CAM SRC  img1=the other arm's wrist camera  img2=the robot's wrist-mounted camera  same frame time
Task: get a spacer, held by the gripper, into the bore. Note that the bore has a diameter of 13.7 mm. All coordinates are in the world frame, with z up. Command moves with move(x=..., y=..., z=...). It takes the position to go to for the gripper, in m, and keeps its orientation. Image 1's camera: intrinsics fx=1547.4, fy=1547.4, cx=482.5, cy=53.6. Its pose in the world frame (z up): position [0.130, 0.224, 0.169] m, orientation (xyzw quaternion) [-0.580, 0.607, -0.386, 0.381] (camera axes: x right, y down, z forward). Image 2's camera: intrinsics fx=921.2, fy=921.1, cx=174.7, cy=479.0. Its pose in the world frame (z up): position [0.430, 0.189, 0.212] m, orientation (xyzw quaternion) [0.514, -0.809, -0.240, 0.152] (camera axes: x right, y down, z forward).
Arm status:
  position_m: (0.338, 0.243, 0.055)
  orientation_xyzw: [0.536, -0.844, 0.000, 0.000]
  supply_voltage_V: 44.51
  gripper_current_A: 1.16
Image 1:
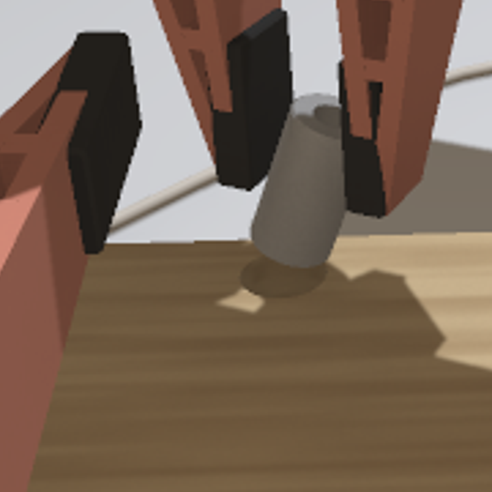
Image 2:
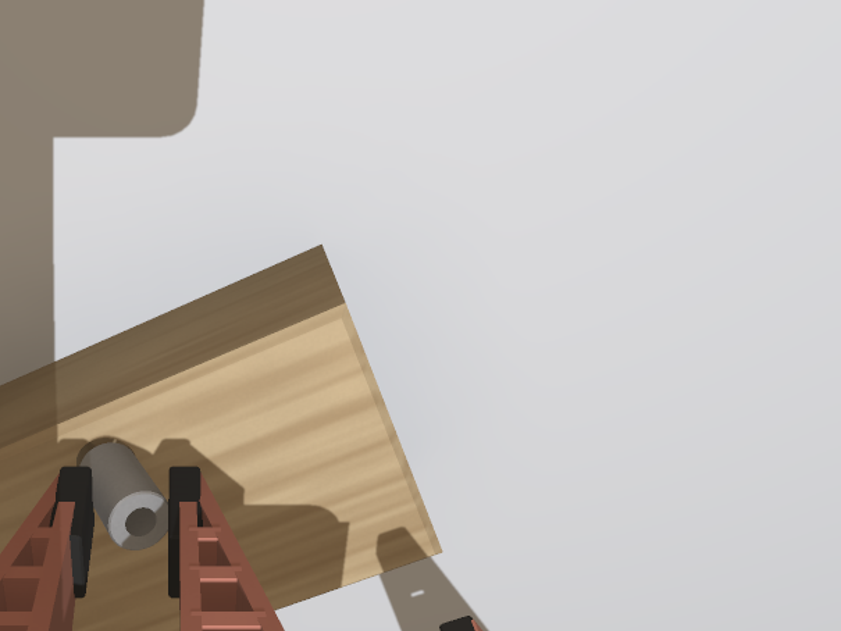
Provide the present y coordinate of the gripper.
0.243 m
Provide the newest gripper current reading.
1.16 A
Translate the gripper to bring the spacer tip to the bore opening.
move(x=0.337, y=0.244, z=0.050)
